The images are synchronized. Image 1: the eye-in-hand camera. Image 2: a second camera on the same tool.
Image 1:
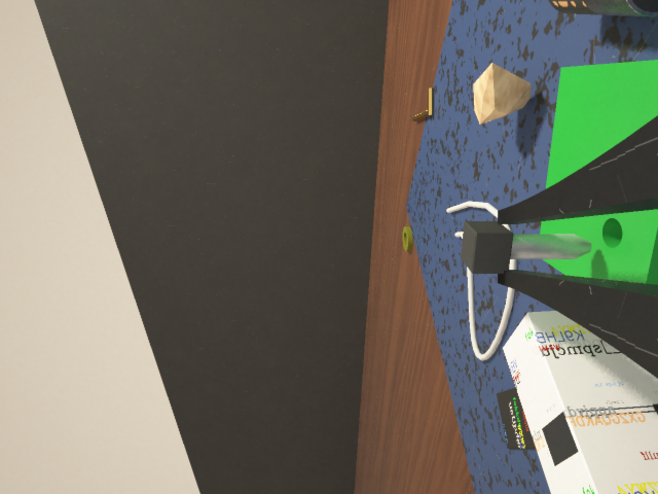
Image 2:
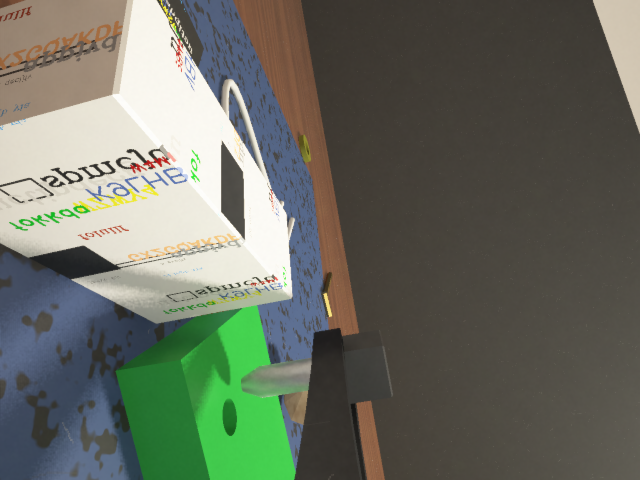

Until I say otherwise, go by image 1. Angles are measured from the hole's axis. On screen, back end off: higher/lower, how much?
Higher, 3°
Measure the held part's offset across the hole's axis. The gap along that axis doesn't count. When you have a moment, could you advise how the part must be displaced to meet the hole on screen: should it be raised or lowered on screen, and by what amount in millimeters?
Raised, 4.6 mm
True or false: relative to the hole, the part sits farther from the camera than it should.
True
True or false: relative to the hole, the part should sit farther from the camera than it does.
False
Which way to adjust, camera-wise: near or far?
Near.
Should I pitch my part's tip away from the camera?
Yes.
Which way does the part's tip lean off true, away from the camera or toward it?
Toward
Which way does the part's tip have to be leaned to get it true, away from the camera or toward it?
Away
